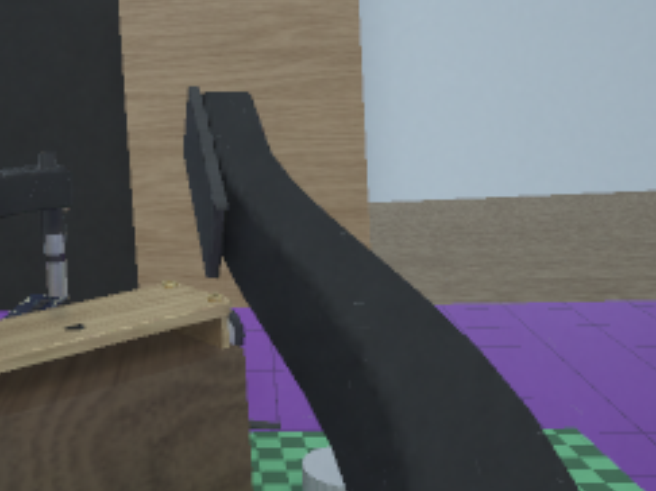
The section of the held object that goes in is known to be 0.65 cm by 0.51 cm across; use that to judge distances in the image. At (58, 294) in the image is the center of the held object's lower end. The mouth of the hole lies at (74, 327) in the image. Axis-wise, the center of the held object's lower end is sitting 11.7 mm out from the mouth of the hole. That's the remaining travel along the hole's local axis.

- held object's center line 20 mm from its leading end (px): (53, 235)
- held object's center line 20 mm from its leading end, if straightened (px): (53, 235)
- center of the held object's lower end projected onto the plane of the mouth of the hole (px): (61, 328)
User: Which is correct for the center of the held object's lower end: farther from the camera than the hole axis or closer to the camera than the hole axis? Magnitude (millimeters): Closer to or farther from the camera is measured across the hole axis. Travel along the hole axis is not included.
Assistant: Unclear from this view: somewhere between 8 mm closer and 5 mm farther. A closer look or another angle would help.
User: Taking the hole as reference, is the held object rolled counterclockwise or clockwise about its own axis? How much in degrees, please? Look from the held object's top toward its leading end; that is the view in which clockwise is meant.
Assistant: Can't tell exactly from this view: somewhere between 69° clockwise and 5° clockwise. A closer look or another angle would help.
